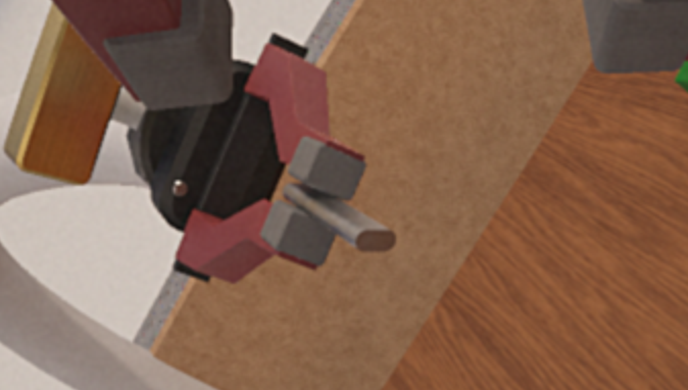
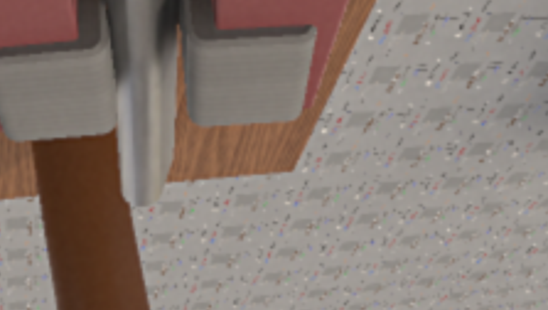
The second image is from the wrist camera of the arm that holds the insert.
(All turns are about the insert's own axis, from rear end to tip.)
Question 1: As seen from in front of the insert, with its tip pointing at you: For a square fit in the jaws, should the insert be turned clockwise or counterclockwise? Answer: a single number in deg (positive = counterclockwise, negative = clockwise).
-21
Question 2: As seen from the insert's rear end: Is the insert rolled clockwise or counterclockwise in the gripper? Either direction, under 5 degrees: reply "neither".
clockwise
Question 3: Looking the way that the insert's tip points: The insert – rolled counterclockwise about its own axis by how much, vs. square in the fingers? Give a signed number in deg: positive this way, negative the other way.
-21
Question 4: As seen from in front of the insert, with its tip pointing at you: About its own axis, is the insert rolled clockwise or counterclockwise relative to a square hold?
counterclockwise
